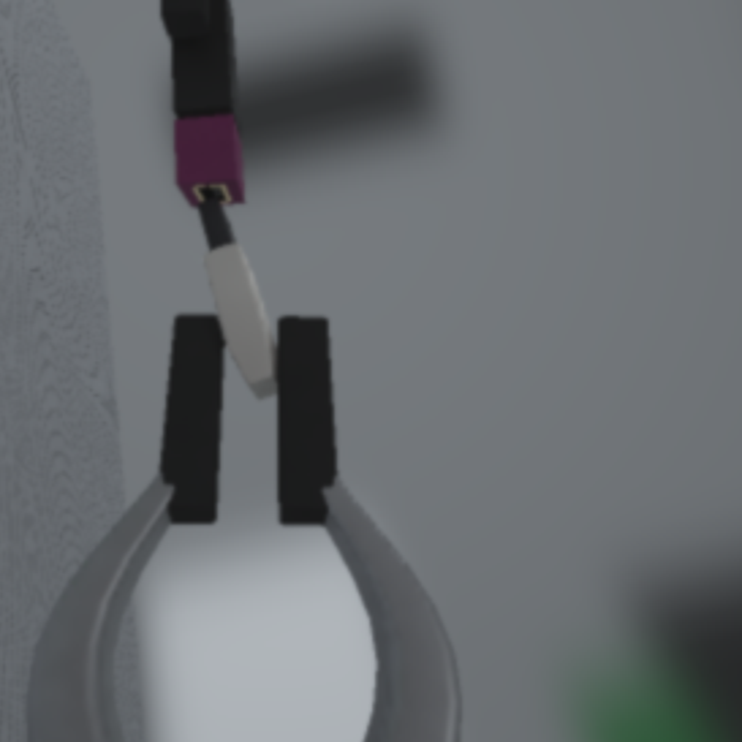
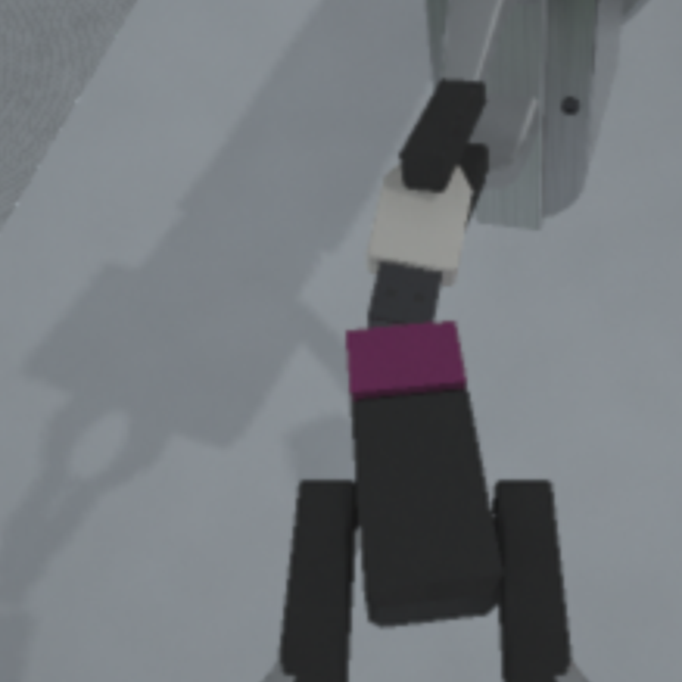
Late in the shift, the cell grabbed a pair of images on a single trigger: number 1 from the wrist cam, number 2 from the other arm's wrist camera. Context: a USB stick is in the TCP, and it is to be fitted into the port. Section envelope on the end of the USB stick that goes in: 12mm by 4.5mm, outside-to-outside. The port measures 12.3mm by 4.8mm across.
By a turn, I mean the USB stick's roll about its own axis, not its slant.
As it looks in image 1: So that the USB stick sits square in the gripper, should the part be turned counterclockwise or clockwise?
clockwise
